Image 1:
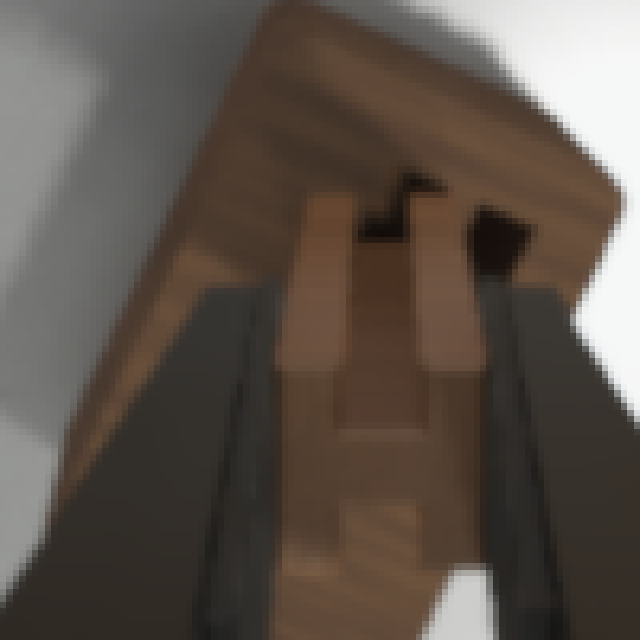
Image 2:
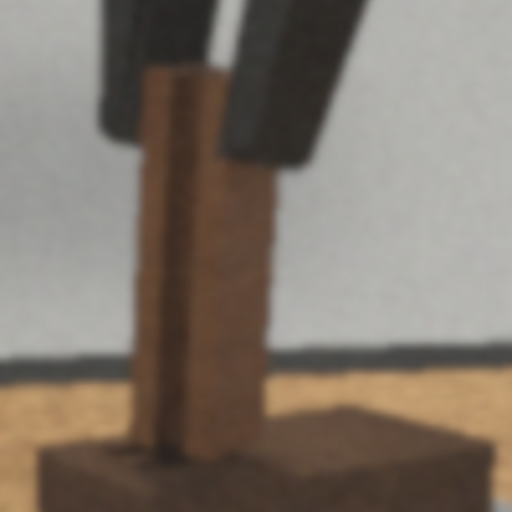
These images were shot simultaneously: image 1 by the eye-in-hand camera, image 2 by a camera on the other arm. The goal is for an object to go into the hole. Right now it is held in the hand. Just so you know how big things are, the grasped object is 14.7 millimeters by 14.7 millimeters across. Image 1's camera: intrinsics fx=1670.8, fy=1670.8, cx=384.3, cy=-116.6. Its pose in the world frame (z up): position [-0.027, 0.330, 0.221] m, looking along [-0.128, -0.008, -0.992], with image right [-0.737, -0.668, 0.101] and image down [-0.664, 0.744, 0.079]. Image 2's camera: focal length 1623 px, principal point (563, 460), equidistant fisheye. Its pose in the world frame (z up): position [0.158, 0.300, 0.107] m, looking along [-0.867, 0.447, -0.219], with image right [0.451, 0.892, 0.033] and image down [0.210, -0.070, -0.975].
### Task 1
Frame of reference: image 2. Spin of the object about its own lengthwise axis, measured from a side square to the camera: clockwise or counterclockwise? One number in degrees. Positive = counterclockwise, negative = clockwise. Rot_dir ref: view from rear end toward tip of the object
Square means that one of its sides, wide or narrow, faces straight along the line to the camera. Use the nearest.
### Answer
-33
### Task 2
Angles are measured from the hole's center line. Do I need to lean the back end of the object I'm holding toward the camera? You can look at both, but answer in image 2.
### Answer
No.
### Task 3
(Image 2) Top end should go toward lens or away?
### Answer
away
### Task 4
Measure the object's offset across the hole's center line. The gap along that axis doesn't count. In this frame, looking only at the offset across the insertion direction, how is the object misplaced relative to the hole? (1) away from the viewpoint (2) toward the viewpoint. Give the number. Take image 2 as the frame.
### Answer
2
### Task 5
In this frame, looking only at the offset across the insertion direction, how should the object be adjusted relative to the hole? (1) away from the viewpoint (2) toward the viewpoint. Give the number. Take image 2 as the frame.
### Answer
1
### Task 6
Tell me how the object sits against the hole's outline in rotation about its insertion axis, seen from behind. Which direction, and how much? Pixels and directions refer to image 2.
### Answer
Counterclockwise, 25 degrees
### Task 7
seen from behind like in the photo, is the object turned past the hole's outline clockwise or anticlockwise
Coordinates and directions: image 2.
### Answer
anticlockwise
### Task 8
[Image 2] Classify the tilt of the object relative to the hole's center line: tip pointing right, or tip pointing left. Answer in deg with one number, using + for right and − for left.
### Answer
-3
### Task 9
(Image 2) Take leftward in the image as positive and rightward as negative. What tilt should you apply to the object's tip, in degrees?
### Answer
-3°
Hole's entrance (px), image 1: (430, 267)
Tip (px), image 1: (382, 267)
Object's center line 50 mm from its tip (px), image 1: (381, 440)
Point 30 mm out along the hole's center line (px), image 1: (475, 375)
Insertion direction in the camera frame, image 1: [-0.10, -0.08, 0.99]
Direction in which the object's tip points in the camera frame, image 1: [0.00, -0.02, 1.00]
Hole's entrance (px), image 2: (171, 452)
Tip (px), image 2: (196, 443)
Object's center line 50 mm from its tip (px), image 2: (214, 109)
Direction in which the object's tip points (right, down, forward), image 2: [-0.11, 0.95, 0.31]
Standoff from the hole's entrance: 2.2 mm
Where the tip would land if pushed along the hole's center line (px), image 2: (197, 457)
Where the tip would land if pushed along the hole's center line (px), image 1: (380, 260)
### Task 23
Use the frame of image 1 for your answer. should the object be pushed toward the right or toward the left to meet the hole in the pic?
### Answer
toward the right
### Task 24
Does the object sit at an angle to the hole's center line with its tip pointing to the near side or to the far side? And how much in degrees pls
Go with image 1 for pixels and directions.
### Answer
Far side, 5°
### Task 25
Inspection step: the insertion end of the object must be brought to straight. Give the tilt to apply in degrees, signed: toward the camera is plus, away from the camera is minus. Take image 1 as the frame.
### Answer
5°
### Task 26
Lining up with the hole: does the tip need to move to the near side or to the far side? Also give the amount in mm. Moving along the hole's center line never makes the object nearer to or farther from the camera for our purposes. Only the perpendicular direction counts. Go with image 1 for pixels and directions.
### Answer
Far side, 2.6 mm
